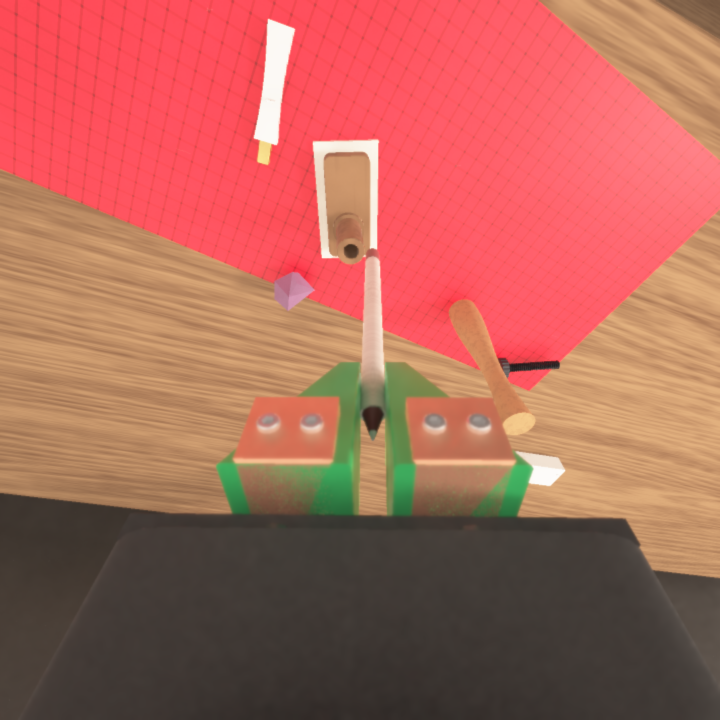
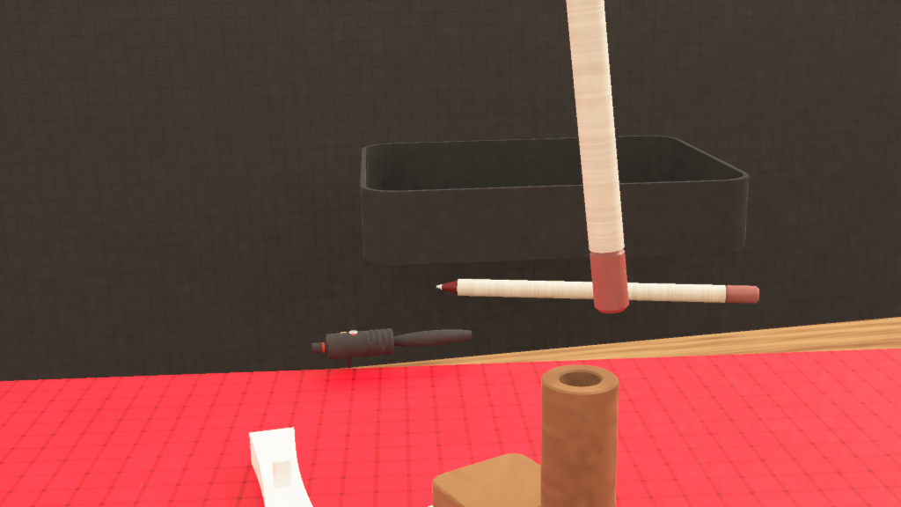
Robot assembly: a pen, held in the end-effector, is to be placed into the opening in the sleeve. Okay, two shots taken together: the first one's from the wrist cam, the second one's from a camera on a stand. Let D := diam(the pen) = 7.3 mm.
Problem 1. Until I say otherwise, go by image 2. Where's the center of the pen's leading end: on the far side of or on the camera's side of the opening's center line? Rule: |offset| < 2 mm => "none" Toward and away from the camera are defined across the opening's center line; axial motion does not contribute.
Far side
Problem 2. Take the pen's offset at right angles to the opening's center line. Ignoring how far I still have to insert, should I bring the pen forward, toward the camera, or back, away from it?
I should bring it forward.
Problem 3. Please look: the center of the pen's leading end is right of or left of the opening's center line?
Right
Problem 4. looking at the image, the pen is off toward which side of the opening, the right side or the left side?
the right side
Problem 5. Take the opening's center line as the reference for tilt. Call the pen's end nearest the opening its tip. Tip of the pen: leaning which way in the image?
Right
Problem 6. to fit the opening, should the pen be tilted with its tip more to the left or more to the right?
left
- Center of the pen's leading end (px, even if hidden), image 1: (372, 254)
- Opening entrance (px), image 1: (350, 251)
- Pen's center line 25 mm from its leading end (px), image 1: (372, 272)
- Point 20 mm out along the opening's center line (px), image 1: (352, 267)
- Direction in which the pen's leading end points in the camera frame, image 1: [0.03, -0.58, 0.82]
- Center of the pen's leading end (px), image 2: (612, 309)
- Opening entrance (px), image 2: (579, 377)
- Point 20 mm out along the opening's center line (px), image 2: (581, 285)
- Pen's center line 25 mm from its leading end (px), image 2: (602, 195)
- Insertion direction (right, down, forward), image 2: [0.02, 0.97, 0.26]
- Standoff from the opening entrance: 0.012 m
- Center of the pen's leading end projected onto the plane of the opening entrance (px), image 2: (610, 361)
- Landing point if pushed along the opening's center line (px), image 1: (370, 245)
